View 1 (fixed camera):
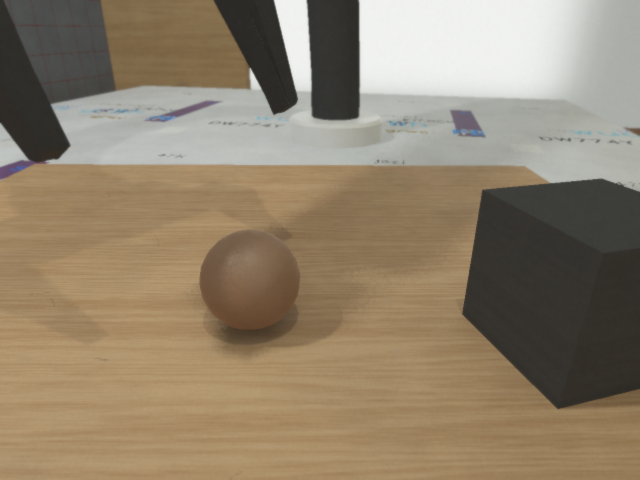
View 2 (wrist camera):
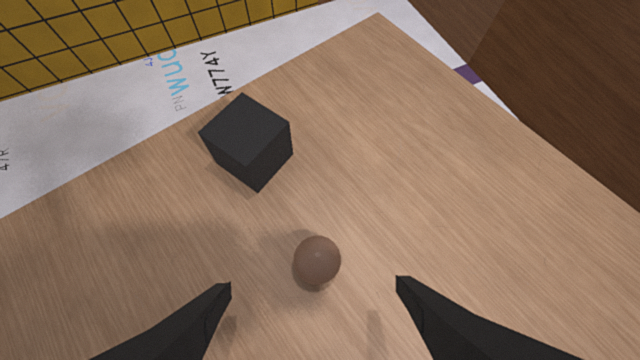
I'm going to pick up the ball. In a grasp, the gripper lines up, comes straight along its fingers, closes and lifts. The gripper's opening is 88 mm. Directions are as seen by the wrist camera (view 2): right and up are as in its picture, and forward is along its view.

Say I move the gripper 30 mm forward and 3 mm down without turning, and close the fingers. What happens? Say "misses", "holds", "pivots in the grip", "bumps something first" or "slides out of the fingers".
misses
